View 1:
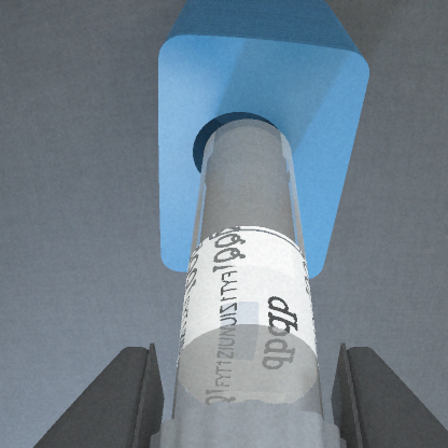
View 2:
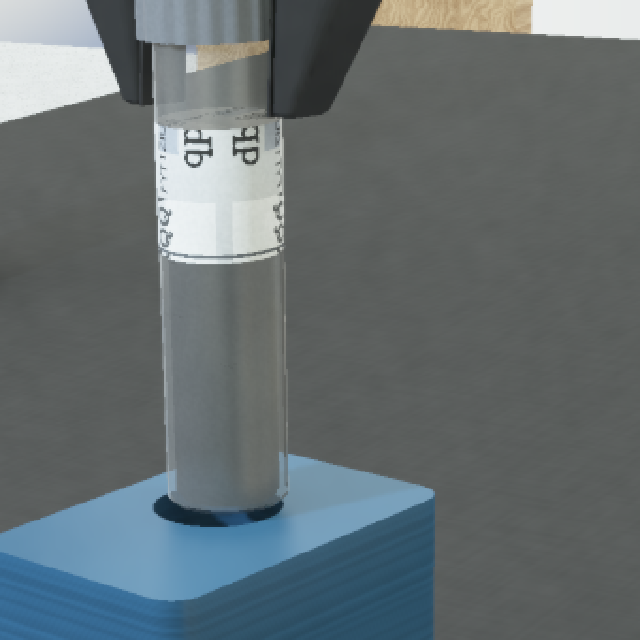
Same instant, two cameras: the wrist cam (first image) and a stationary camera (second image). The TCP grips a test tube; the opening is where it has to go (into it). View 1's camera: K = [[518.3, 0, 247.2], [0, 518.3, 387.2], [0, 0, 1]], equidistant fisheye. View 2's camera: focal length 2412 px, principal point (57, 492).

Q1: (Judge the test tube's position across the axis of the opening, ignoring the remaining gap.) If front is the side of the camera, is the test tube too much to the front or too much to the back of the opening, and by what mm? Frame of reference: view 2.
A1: Too much to the front, 1.0 mm.

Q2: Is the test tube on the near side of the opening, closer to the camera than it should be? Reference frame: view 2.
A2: Yes

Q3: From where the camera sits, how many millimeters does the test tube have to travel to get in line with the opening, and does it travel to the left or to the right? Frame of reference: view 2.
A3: 1.8 mm, to the left

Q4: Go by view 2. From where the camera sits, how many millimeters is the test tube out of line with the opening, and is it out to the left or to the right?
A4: 1.8 mm, to the right

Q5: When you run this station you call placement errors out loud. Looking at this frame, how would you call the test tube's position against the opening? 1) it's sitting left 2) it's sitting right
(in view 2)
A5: 2
